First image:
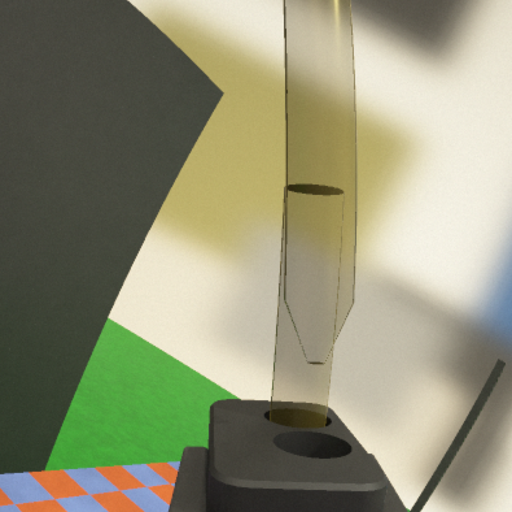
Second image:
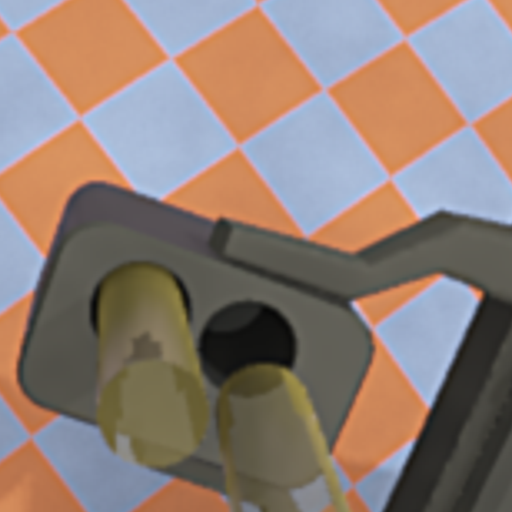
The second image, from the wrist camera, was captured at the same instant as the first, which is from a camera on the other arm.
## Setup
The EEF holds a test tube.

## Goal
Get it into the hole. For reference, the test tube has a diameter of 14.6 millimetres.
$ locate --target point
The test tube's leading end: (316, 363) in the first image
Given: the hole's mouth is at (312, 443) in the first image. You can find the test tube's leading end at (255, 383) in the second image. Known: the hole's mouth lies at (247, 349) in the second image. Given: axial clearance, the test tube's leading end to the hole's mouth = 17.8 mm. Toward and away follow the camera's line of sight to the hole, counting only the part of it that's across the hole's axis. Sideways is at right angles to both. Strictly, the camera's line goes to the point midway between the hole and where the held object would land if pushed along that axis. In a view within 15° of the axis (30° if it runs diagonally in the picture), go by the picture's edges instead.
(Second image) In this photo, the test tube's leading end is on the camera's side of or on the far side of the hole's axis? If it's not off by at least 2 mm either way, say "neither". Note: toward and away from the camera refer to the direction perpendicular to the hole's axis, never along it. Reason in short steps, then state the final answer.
The second image: tip at (255, 383), hole at (247, 349)
The first image: tip at (316, 363), hole at (312, 443)
Let g be the gap along the axis, d the offset away from the second image's camera, and s the offset to the right in the second image
s ≈ -0.9 mm
In the second image it looks 5.6 mm out along the axis: 0.28 g + 0.96 d + 0.01 s = 5.6
In the first image it looks 16.9 mm out along the axis: 0.95 g - 0.27 d - 0.18 s = 16.9
Solving: g = 17.8 mm, d = 0.6 mm
So: neither
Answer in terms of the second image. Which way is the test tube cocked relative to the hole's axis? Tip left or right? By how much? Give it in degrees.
2 degrees right
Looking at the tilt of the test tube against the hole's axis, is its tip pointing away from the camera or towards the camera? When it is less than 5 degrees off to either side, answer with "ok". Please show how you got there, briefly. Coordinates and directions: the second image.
Tip at (255, 383)
30 mm back along its center line: (273, 450)
If it were straight, that would be at (279, 445)
The difference has a component of 2.1 px away from the camera
At about 6.72 px/mm, that's 2.1 / 6.72 = 0.3 mm
Its rear end leans asin(0.3 / 30) = 1° that way, so its tip points towards the camera
So: ok
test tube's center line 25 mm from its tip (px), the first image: (320, 243)
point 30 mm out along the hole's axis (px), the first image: (326, 305)
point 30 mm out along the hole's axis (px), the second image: (268, 401)
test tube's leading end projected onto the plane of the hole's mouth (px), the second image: (244, 354)
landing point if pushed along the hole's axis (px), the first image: (307, 443)
